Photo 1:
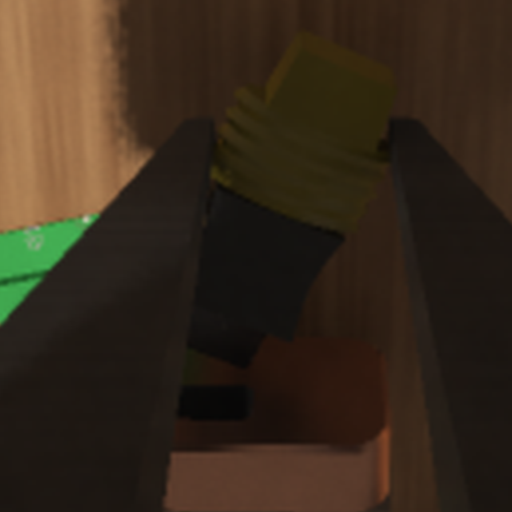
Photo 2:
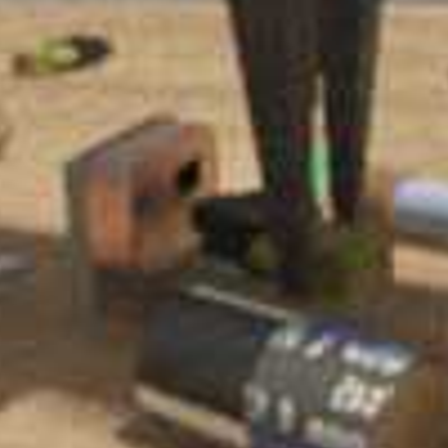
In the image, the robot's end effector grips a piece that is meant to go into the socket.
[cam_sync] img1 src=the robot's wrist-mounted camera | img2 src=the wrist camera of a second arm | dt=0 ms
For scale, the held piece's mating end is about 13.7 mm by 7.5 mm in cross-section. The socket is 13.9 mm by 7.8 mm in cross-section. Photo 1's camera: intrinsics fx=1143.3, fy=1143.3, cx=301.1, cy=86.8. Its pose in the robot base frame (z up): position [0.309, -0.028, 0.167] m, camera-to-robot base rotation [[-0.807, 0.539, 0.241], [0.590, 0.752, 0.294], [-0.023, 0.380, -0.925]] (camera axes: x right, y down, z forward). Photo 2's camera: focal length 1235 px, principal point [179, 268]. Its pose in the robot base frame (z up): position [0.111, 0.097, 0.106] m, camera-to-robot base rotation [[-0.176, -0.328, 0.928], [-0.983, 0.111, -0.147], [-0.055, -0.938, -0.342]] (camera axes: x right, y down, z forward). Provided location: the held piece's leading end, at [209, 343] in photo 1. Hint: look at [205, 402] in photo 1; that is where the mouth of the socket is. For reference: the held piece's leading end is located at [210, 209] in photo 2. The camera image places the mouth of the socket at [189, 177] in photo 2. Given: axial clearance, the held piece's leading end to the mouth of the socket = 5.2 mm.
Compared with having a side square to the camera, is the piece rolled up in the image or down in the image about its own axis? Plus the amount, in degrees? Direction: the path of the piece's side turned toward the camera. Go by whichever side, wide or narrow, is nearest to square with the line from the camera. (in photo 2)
Unclear from this view: probably between 14 degrees down and 51 degrees down. A closer look or another angle would help.

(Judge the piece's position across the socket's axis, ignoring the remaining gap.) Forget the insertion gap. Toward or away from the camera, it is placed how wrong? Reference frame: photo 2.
Too far away from the camera

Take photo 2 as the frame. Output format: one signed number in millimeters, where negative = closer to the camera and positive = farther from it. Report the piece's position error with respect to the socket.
2.3

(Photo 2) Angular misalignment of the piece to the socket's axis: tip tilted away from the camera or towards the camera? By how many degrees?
22 degrees away

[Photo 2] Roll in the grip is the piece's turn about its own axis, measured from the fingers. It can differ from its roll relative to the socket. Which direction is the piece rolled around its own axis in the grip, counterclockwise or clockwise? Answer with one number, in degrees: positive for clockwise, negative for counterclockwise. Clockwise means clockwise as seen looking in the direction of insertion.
-1

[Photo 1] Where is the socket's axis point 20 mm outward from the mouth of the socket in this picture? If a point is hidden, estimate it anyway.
[200, 287]

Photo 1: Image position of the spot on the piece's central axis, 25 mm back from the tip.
[275, 208]

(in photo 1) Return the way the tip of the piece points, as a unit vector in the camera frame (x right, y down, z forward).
[-0.41, 0.87, 0.29]

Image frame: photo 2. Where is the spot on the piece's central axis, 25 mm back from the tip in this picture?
[284, 239]

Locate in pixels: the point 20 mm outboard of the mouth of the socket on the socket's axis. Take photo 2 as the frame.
[267, 183]

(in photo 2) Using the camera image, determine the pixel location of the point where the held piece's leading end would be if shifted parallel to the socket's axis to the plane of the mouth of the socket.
[190, 208]

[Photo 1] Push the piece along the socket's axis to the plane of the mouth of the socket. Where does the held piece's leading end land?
[210, 371]
